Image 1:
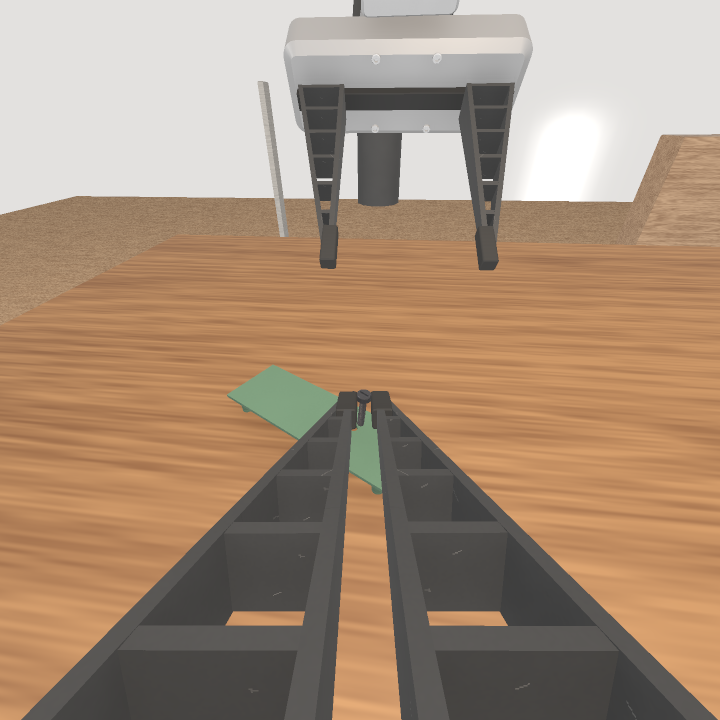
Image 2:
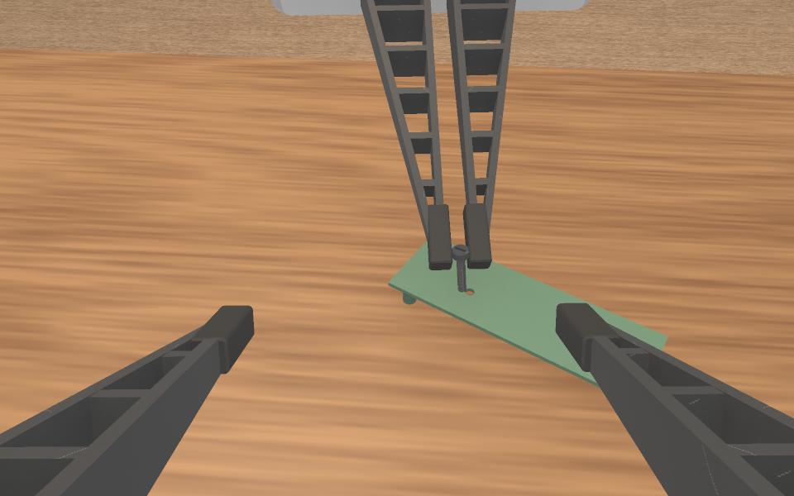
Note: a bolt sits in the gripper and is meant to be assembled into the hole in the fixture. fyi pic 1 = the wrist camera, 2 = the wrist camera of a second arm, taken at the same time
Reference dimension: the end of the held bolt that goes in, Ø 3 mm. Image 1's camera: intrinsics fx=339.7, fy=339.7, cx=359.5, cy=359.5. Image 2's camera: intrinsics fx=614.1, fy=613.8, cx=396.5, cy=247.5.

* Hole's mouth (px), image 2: (469, 291)
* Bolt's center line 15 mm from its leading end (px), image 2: (460, 256)
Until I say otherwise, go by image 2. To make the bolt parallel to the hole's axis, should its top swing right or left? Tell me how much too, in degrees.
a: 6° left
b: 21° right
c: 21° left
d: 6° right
d
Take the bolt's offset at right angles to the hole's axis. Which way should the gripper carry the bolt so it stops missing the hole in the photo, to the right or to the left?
It should carry it to the right.
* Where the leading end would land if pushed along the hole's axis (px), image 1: (360, 427)
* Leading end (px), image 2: (462, 289)
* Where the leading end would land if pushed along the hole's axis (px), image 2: (461, 293)
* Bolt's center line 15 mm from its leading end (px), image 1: (363, 399)
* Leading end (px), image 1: (360, 423)
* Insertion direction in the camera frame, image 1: [0.01, 0.81, 0.58]
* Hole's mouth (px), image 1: (353, 428)
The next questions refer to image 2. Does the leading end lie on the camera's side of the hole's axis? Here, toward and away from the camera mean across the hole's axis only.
Yes
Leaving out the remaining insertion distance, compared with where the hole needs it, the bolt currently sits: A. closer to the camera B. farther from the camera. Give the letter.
A
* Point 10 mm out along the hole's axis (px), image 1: (353, 411)
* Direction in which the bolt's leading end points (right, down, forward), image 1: [-0.08, 0.77, 0.64]
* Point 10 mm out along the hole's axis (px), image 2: (472, 271)
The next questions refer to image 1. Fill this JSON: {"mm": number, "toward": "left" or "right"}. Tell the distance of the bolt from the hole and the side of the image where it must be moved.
{"mm": 2.8, "toward": "left"}
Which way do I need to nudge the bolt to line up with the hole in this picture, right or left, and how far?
Left, 2.8 mm
